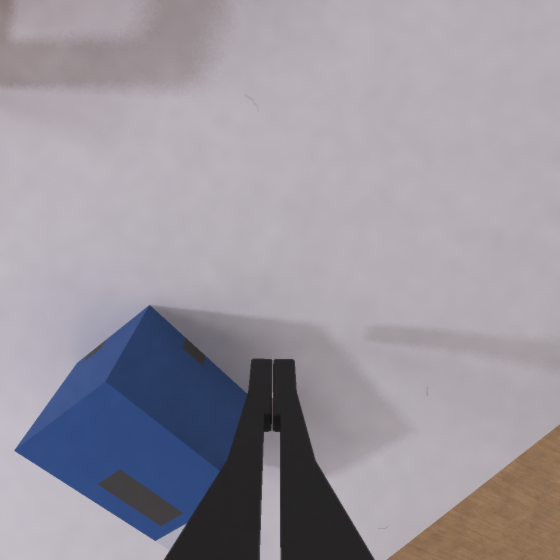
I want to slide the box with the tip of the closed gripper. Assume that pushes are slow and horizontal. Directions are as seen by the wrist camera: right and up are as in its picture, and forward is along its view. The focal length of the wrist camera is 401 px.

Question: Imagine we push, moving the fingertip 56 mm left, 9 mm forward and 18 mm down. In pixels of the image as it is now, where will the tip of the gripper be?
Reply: (128, 408)

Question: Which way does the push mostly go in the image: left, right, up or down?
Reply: left

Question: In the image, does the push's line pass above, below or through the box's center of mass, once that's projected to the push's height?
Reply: Above it

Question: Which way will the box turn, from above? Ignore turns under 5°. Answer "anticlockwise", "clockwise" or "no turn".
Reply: anticlockwise

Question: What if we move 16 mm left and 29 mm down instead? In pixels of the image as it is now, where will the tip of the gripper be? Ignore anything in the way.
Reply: (228, 444)

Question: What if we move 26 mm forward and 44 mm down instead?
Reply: (274, 454)

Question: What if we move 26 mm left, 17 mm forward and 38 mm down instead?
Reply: (209, 449)

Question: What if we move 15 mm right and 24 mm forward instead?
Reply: (309, 354)

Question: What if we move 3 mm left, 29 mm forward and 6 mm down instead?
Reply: (268, 365)

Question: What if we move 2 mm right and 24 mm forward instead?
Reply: (278, 354)

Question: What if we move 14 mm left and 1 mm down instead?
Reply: (234, 370)
